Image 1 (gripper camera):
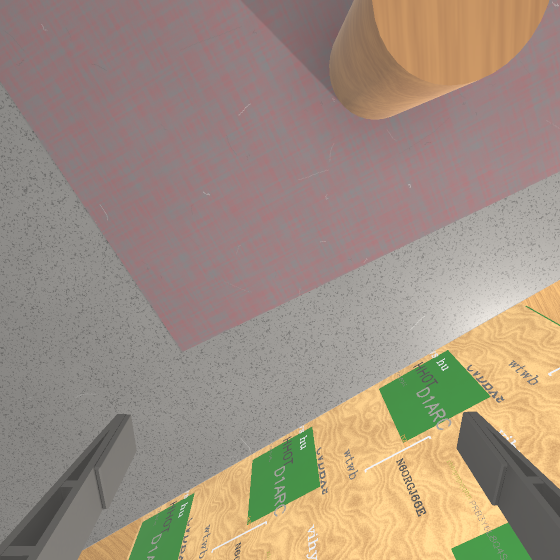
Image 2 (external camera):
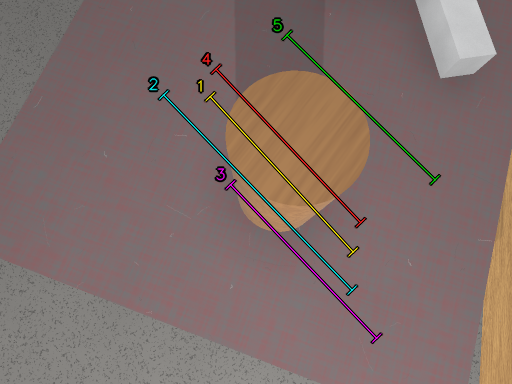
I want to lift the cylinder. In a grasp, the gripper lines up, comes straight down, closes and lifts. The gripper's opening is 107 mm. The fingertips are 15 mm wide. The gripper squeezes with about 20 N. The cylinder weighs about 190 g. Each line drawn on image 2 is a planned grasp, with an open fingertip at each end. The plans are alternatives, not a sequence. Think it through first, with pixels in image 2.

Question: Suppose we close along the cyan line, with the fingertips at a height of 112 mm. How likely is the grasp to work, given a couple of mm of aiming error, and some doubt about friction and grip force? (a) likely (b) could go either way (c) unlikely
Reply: Open fingertips: (163, 95) and (352, 290)
Way in: clear.
Between the pads: nothing. They close 6 mm short of it.
Answer: c

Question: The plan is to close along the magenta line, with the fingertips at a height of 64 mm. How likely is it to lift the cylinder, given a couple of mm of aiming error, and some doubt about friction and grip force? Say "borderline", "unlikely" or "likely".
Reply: Open fingertips: (230, 184) and (376, 338)
Way in: a finger hits the cylinder at (233, 148).
Answer: unlikely
